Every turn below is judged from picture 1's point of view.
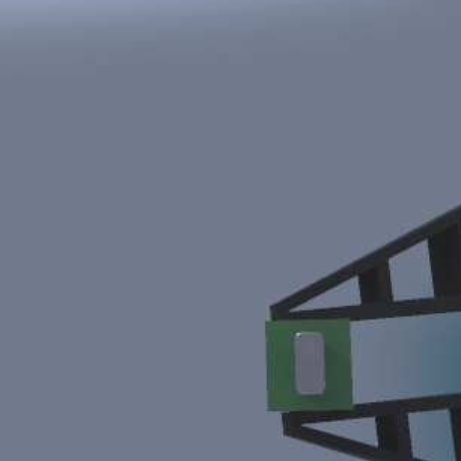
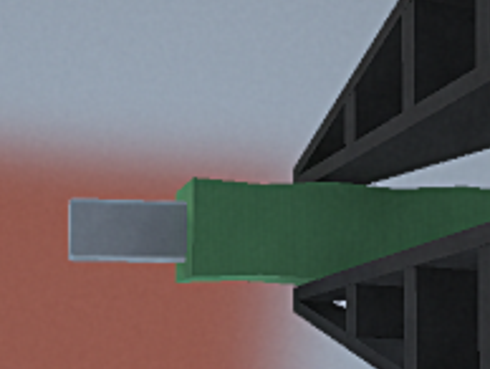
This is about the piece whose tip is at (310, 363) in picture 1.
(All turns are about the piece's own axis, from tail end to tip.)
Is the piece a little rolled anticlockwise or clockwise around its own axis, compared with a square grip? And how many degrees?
5 degrees clockwise
